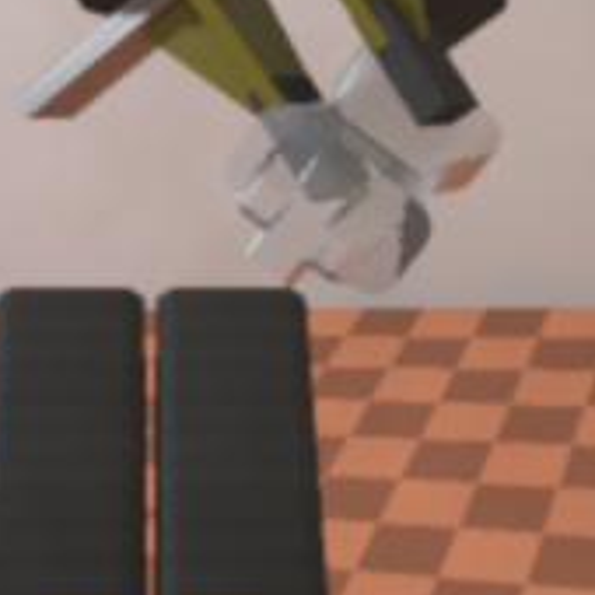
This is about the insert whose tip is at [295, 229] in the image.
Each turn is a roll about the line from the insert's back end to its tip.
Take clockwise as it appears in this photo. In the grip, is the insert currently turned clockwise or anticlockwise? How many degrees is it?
17° anticlockwise
